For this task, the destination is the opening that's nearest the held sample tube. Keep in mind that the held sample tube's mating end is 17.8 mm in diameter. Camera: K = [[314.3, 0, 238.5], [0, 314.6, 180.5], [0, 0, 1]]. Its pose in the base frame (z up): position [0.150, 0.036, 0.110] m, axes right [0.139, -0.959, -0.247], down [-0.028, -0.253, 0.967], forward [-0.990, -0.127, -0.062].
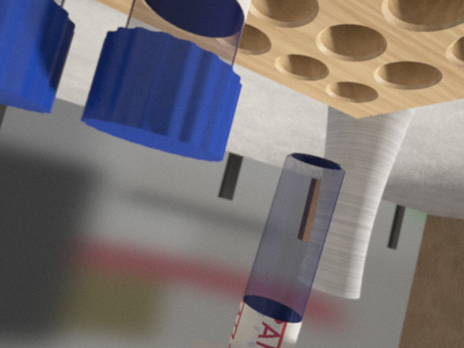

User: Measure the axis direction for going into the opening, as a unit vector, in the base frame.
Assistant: [0.00, 0.00, -1.00]
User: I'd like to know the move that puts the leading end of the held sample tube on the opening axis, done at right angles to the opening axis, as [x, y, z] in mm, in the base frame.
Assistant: [-1.9, -2.6, 0.0]
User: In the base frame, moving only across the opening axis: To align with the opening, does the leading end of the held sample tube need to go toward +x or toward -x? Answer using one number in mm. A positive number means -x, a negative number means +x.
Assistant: 2
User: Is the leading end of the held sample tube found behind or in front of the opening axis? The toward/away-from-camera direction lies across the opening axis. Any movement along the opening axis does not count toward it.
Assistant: in front
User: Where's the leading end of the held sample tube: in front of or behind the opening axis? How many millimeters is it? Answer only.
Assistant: 3 mm in front
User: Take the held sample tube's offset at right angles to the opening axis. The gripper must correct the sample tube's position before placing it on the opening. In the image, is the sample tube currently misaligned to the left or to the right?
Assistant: To the left
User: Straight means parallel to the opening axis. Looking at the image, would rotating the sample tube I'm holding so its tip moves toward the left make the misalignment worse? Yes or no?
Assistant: No
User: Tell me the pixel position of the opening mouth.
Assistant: (350, 44)
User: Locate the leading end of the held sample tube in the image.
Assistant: (316, 161)
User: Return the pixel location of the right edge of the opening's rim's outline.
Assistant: (382, 48)
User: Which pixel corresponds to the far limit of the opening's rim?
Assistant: (346, 59)
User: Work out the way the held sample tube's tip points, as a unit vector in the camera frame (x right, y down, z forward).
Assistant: [0.30, -0.95, 0.06]
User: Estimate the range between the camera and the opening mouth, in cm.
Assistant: 11.3 cm
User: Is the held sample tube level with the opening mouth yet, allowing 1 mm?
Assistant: no
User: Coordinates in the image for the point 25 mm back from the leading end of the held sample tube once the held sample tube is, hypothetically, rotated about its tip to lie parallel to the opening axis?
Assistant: (296, 243)
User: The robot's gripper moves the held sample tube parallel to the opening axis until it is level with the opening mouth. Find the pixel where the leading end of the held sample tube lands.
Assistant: (345, 39)
